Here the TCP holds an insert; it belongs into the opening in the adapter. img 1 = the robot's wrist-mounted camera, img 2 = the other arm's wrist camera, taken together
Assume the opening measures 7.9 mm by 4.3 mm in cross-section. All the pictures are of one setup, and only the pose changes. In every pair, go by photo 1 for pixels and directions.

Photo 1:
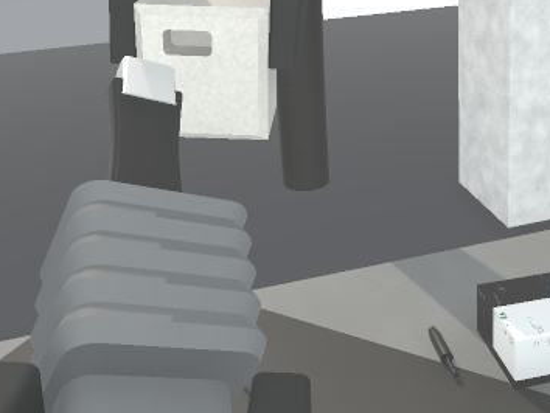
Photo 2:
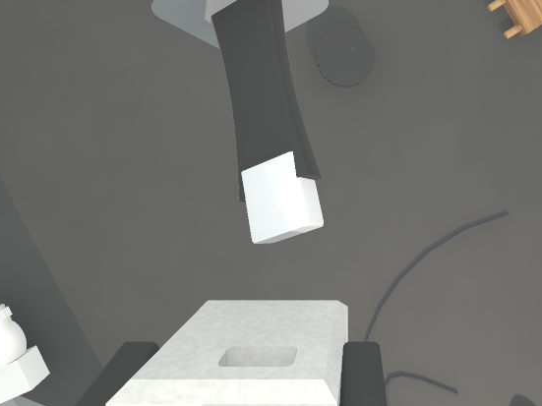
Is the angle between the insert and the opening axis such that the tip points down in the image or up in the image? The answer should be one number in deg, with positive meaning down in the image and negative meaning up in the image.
-18.3
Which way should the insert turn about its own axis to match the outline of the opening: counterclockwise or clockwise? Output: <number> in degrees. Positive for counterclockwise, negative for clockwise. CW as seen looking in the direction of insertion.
23.5
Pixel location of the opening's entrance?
[187, 43]
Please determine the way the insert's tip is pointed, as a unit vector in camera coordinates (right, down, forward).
[-0.22, -0.57, 0.79]
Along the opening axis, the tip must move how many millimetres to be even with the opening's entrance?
13 mm

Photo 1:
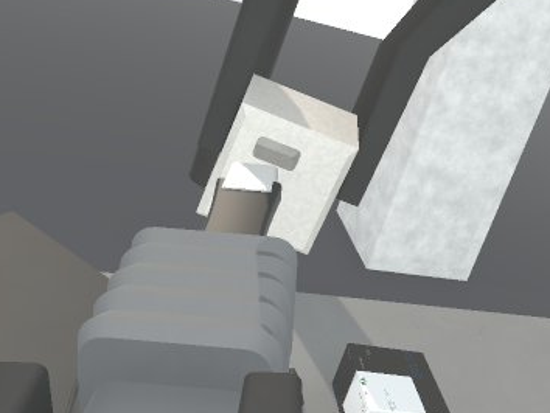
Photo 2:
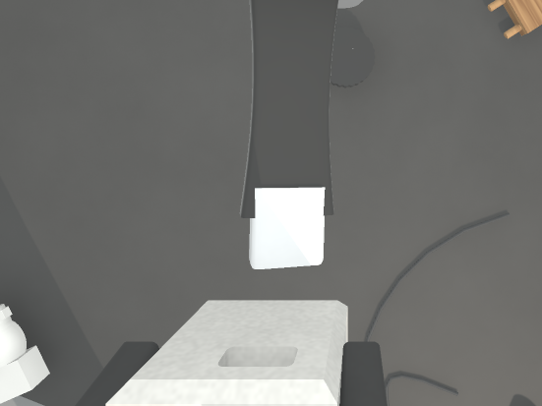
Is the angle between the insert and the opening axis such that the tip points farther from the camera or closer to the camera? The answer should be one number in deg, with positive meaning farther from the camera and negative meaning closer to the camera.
1.3
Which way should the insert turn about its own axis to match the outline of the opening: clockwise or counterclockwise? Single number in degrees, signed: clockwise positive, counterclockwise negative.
19.3
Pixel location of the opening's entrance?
[276, 153]
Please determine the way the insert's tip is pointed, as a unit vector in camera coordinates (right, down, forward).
[0.04, -0.26, 0.96]
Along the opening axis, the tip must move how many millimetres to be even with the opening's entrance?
10 mm
